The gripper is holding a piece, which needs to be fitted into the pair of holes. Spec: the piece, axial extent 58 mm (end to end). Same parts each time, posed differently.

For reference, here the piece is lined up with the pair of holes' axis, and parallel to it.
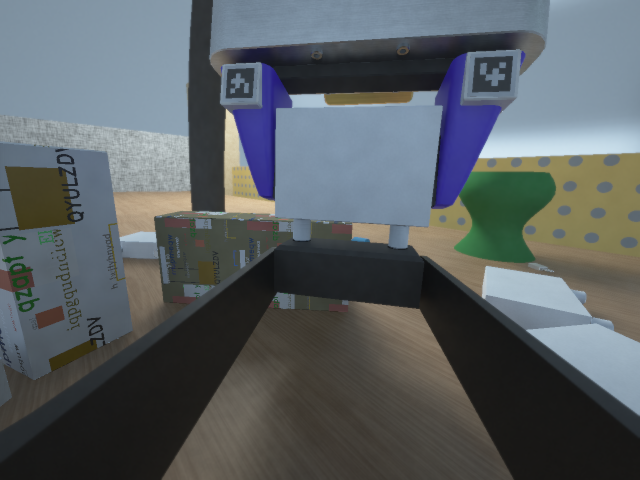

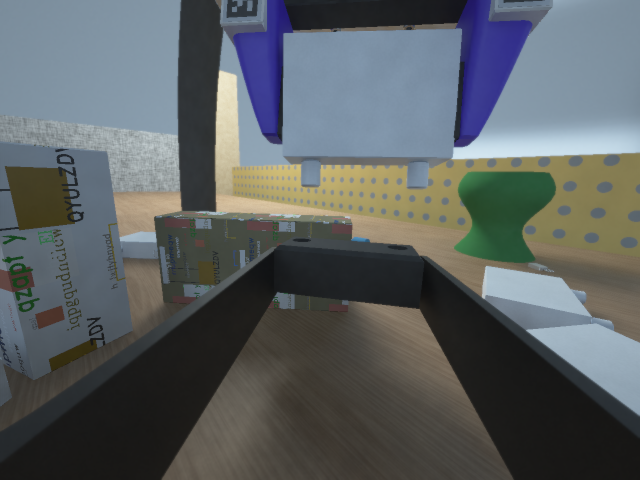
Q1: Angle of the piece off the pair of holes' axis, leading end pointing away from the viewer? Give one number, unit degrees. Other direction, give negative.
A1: -5

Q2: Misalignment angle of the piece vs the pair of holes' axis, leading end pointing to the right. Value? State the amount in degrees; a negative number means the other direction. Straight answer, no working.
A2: 2

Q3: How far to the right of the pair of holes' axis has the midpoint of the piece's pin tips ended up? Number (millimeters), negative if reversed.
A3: 4.9

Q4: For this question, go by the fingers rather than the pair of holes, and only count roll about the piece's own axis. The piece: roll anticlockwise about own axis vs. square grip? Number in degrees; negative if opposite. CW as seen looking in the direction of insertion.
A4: 4
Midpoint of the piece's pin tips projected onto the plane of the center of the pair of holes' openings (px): (358, 247)

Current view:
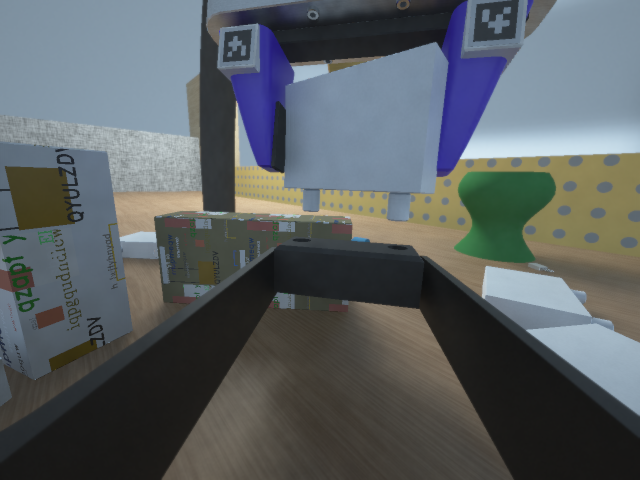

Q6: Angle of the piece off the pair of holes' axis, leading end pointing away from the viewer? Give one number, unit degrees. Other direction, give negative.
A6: 0

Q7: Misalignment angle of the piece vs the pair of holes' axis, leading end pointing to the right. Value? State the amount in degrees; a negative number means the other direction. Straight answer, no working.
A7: 0

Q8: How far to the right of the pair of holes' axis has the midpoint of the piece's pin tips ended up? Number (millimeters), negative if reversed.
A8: -0.3

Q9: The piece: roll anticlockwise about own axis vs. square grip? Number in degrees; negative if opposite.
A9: -24
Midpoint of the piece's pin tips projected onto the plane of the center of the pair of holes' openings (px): (347, 245)
